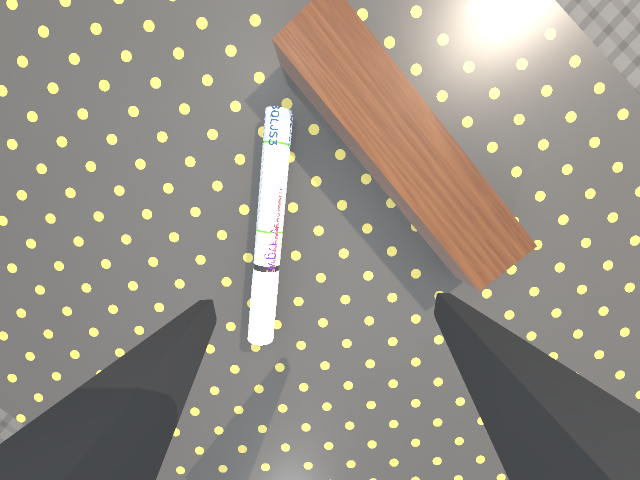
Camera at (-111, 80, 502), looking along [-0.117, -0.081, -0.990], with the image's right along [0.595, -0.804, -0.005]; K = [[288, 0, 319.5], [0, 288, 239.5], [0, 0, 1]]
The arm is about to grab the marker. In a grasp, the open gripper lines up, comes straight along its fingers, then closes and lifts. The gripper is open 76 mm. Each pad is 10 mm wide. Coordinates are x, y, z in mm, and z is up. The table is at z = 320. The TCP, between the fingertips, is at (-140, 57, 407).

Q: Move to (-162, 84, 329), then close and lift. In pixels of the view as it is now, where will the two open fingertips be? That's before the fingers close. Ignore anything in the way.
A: (206, 262) and (329, 259)

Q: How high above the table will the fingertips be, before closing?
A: 9 mm

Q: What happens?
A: It's held firmly, and lifts cleanly.
